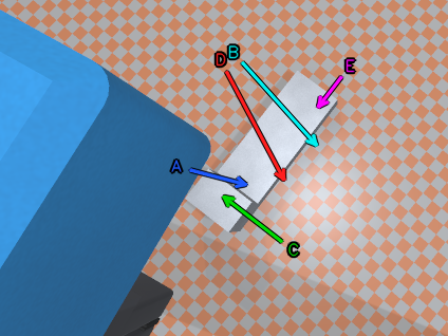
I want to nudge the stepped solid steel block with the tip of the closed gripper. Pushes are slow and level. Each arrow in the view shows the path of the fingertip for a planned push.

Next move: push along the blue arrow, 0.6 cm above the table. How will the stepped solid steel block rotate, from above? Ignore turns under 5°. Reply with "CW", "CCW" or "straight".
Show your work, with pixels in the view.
The push goes from [190, 170] to [245, 184].
In the view, it goes mostly right.
The center of mass is at [257, 163].
The push's line passes below the center of mass.
Pushing right, below the center of mass, turns it counterclockwise.
Answer: CCW
